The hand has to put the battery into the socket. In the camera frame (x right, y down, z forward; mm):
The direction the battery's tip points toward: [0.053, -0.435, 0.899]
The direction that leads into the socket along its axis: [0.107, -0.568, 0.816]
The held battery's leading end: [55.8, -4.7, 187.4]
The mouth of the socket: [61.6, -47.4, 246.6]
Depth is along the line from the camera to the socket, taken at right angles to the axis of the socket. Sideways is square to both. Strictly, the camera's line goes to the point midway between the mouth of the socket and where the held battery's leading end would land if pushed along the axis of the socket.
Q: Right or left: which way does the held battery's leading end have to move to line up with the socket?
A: Left
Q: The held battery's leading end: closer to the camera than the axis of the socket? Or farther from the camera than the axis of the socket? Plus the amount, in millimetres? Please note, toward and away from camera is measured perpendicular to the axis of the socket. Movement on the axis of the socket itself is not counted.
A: 1.9 mm farther
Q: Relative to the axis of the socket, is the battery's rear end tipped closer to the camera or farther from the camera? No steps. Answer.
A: Closer
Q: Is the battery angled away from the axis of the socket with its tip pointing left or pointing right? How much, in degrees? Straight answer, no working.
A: 6° left
